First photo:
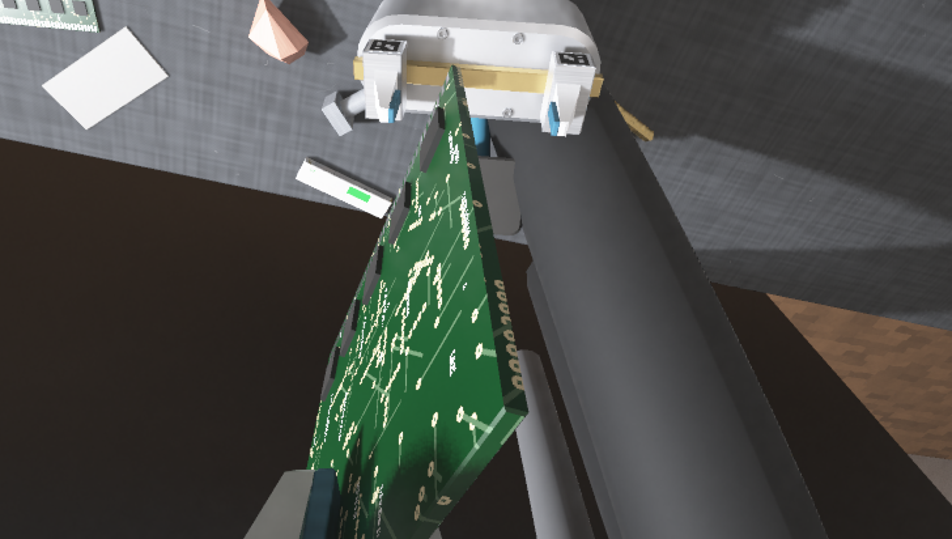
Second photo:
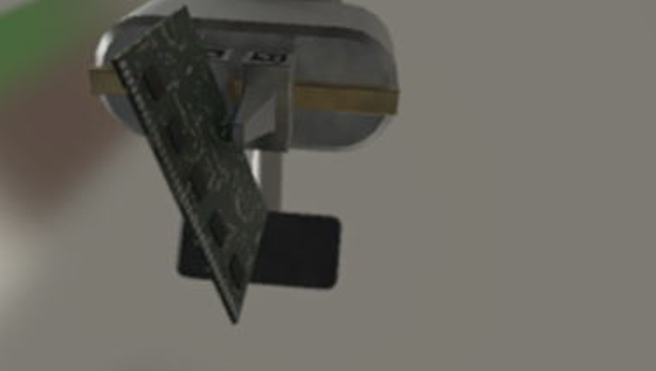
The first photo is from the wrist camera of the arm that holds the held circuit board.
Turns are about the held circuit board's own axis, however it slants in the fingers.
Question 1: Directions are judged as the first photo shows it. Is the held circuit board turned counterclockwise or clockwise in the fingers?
clockwise
